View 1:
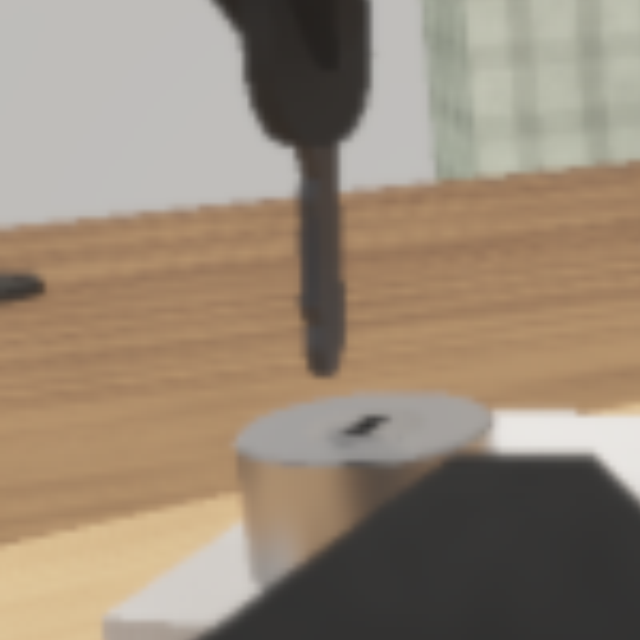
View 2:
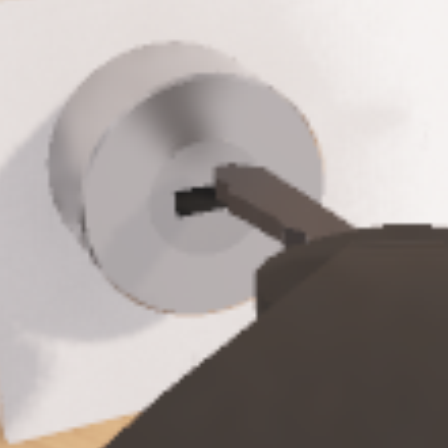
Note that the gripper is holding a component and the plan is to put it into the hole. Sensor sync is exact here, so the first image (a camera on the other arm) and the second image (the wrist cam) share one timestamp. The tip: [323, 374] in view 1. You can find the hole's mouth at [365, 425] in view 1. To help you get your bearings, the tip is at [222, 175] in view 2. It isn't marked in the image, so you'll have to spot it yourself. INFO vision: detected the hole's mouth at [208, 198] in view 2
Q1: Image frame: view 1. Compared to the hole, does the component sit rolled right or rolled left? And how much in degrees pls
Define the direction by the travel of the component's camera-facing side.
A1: left, 1°
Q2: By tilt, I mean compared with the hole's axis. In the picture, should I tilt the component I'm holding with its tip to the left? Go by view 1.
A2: No
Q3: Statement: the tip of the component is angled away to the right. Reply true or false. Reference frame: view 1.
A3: false
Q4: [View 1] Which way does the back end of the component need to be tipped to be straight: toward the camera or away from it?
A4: The back end needs to be tipped toward the camera.
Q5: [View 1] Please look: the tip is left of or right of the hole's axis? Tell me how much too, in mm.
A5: left, 3.6 mm
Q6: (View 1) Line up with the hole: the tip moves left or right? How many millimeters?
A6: right, 3.6 mm
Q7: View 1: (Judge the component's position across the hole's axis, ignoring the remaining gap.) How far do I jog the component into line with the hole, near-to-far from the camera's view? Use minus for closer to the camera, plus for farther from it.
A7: -1.9 mm
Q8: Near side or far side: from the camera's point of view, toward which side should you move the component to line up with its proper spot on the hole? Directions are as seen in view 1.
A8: Near side
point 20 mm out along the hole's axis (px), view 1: [346, 227]
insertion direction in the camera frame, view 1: [0.06, 0.96, 0.28]
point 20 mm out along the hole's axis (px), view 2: [278, 268]
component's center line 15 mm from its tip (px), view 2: [292, 224]
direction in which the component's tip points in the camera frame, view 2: [-0.53, -0.31, 0.79]
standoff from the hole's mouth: 5.1 mm
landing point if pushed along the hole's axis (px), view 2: [205, 160]
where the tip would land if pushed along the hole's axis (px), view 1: [328, 424]
